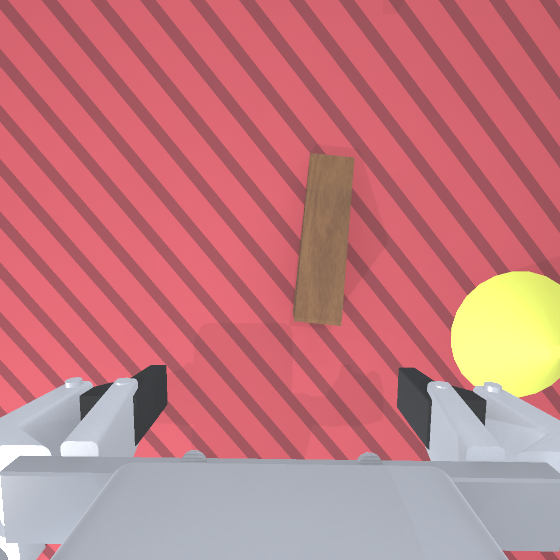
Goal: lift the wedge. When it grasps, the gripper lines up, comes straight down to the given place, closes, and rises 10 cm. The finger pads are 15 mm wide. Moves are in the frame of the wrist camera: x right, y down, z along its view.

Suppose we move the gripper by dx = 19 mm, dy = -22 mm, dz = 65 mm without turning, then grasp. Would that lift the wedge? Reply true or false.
true
